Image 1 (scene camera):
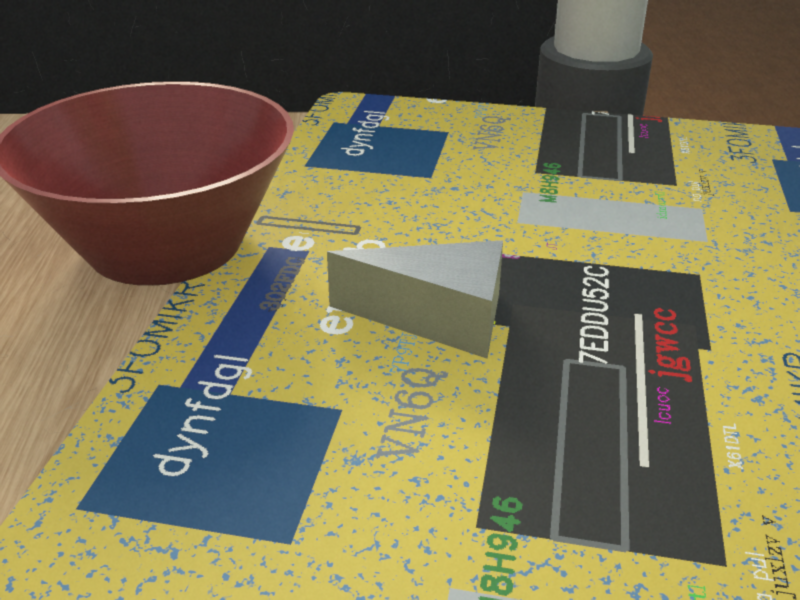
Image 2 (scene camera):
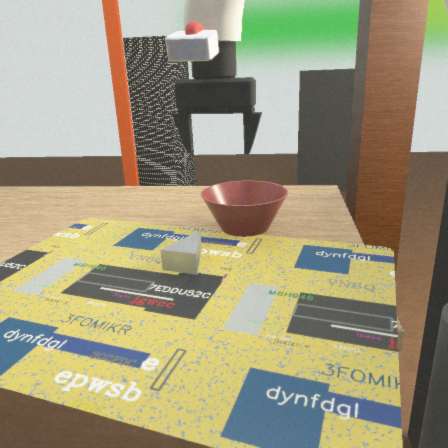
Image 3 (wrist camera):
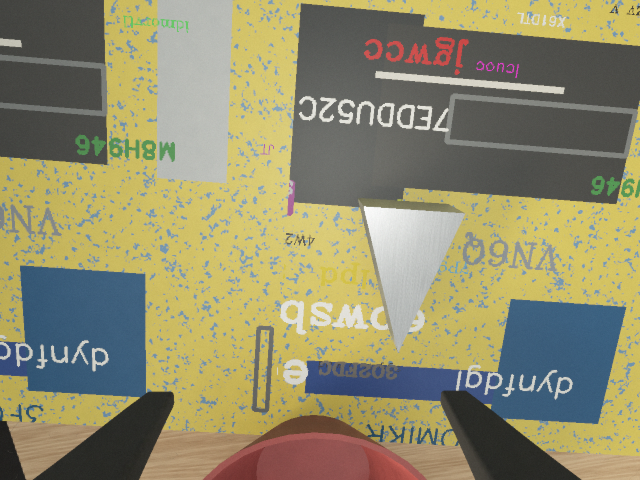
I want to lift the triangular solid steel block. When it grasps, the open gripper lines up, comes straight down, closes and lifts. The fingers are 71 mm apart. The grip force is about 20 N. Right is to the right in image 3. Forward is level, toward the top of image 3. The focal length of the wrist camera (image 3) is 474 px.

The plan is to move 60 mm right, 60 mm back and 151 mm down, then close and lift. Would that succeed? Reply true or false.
false
